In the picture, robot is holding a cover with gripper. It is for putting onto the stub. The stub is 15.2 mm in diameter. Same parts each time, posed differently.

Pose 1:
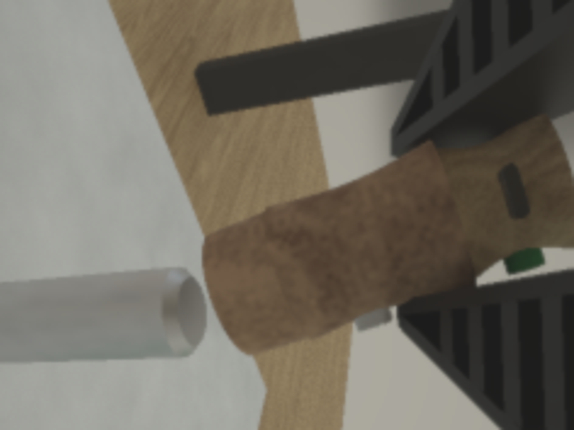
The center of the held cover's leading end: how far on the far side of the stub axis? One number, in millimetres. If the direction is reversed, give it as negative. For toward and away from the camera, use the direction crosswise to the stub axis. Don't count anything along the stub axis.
1.1
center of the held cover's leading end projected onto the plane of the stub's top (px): (195, 297)

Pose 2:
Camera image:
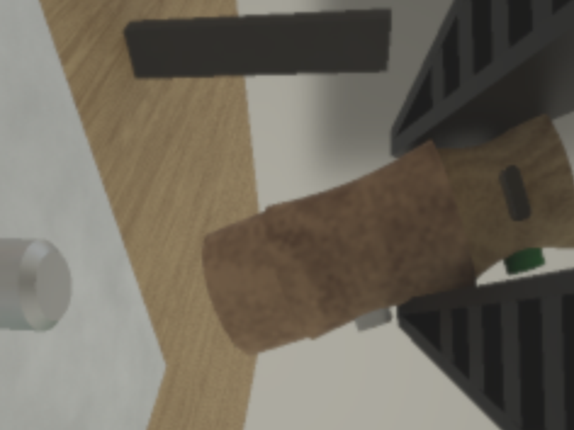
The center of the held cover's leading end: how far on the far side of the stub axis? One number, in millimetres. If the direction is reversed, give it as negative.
4.1
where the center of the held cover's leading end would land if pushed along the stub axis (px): (67, 288)

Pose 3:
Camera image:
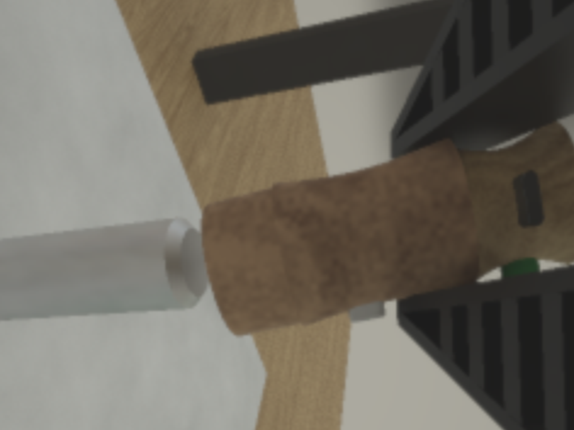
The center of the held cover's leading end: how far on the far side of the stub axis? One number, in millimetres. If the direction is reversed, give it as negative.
-3.5
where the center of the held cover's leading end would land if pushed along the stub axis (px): (188, 274)

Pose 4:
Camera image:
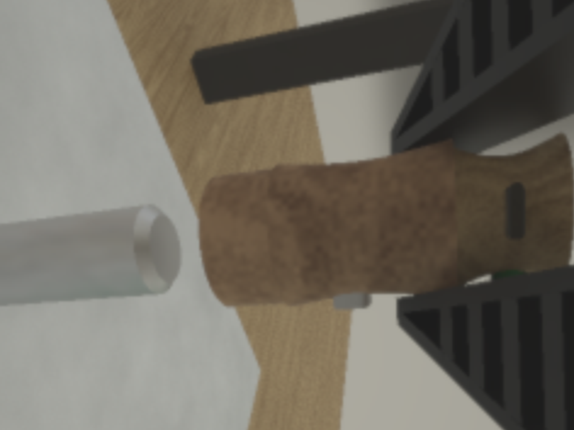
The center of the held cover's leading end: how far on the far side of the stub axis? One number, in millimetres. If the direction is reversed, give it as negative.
0.0
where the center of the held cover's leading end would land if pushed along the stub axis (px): (166, 249)

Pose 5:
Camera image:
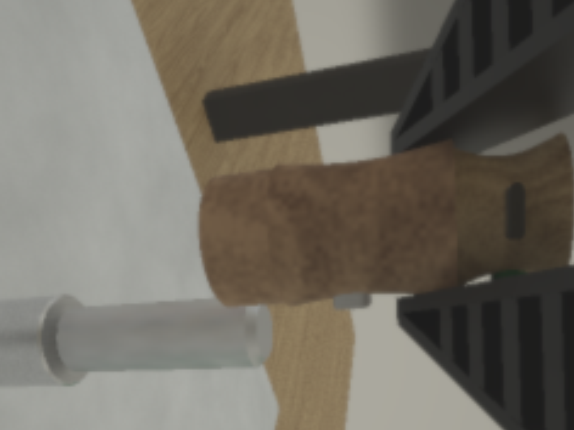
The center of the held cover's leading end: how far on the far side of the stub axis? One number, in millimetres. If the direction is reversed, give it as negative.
-24.1
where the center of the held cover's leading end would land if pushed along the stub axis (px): (214, 244)

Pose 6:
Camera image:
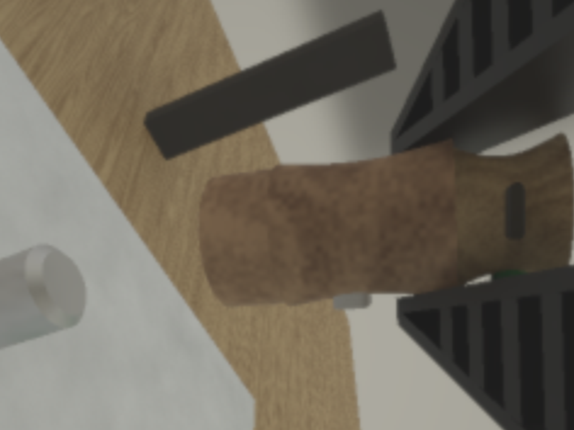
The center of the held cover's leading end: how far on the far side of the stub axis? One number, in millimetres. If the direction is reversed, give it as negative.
3.2
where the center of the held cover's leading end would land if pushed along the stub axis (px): (80, 291)

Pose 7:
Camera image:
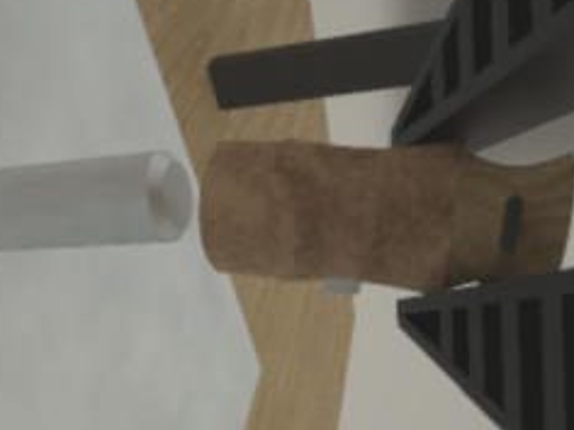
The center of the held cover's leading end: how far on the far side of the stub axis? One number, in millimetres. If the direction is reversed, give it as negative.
-0.8
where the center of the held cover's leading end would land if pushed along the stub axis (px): (178, 212)

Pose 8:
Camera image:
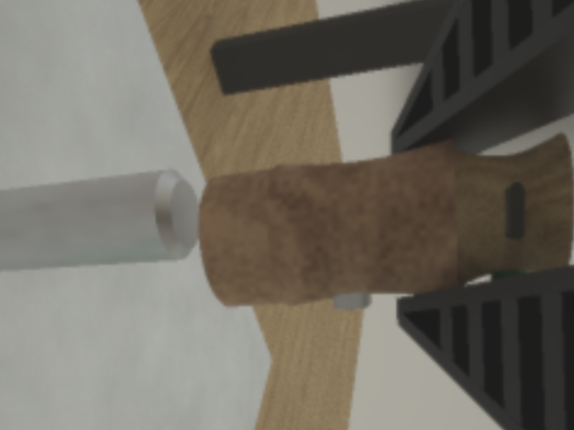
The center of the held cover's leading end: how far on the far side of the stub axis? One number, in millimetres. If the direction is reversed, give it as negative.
-2.2
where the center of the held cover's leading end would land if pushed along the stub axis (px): (184, 246)
